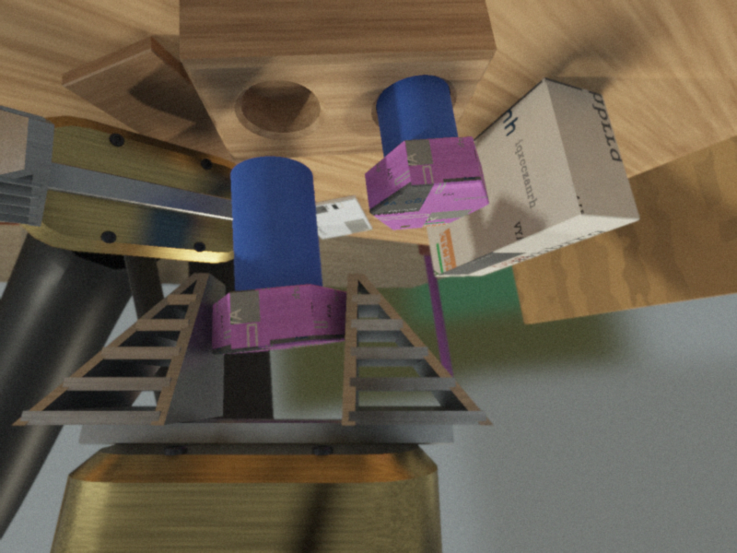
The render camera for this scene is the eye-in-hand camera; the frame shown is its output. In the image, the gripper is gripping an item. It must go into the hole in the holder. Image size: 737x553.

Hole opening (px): (281, 113)
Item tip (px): (273, 177)
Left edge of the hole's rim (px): (241, 112)
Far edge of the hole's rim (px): (283, 137)
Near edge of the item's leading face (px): (270, 156)
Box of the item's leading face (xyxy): [231, 156, 312, 194]
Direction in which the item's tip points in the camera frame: [-0.11, -0.97, 0.20]
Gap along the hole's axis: 24.3 mm
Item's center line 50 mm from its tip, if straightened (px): (283, 320)
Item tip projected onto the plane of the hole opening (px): (268, 116)

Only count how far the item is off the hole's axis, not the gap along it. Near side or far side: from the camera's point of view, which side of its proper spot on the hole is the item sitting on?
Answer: Far side

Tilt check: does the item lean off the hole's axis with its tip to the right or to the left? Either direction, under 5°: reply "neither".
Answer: neither

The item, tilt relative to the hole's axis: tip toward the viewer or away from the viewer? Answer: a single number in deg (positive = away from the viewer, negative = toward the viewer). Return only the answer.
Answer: -1

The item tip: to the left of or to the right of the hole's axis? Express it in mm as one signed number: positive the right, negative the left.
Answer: -4.7
